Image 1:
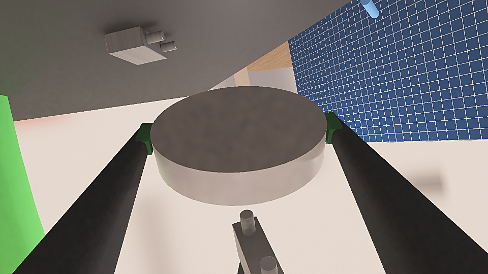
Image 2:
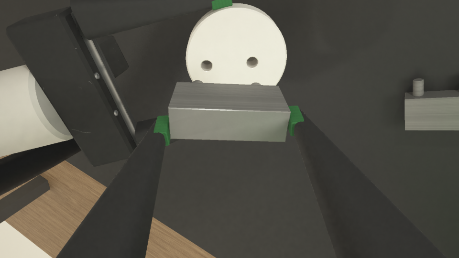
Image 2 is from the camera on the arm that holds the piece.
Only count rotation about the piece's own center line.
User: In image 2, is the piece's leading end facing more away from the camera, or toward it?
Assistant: away
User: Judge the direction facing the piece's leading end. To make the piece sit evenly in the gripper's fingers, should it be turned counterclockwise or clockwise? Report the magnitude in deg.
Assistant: 7 deg clockwise
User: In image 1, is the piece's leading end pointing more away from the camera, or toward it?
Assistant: toward
